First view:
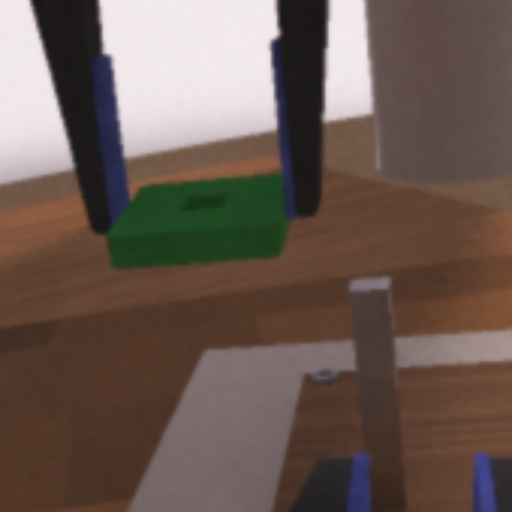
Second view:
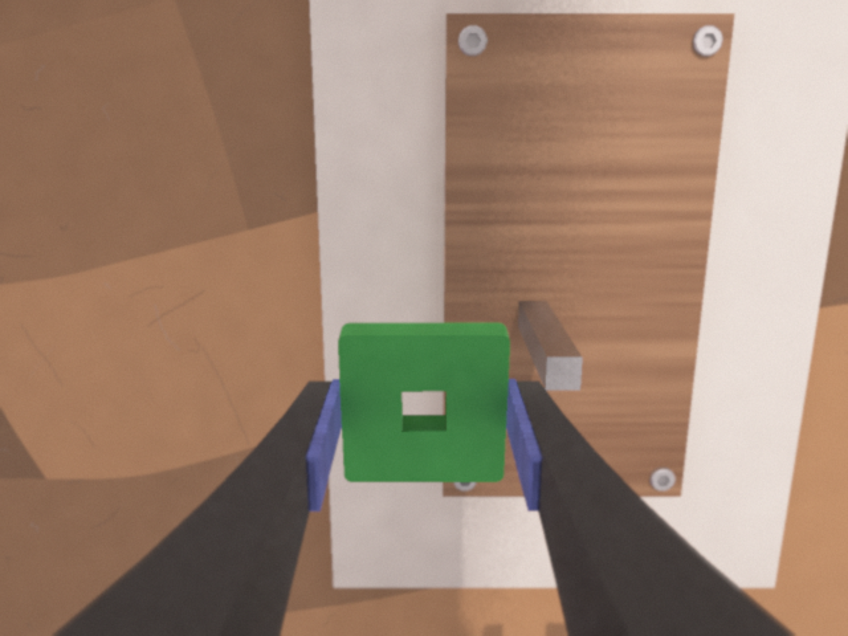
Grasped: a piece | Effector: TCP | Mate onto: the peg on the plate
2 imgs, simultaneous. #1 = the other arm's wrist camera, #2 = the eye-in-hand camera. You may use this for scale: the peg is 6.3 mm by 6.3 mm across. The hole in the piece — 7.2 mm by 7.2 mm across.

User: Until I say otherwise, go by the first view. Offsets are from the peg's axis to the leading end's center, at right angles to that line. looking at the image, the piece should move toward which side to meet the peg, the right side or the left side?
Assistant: the right side

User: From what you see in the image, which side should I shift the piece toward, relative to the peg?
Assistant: The right

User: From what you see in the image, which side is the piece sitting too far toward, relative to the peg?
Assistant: The left

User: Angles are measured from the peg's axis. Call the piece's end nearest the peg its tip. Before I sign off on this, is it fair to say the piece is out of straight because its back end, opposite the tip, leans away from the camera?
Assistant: No

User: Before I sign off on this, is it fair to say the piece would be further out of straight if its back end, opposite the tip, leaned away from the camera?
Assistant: No

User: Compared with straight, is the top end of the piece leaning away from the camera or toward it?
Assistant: Toward
